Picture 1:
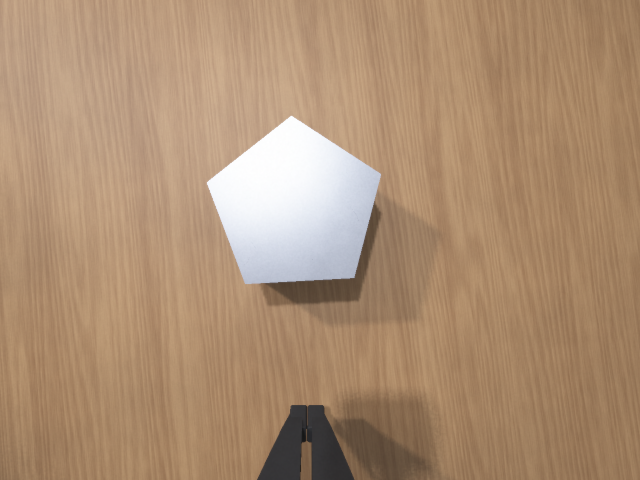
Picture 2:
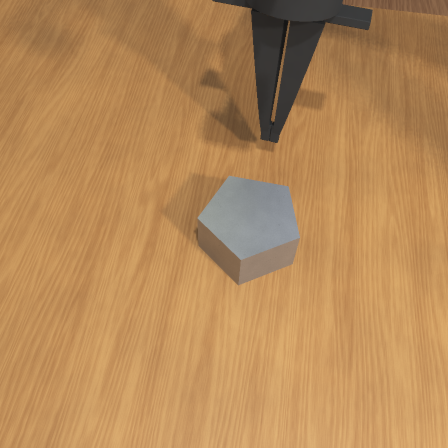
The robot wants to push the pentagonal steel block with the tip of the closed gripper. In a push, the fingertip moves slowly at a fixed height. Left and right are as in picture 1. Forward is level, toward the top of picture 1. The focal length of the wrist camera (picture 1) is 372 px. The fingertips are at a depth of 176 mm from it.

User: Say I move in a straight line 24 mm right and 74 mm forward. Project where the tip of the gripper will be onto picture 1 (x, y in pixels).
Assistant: (357, 255)

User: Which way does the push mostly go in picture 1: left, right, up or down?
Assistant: up

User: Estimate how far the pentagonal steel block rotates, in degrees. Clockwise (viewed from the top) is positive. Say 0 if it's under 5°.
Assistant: -14

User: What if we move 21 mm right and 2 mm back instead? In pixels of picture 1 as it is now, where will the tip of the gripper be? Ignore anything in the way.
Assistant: (352, 416)
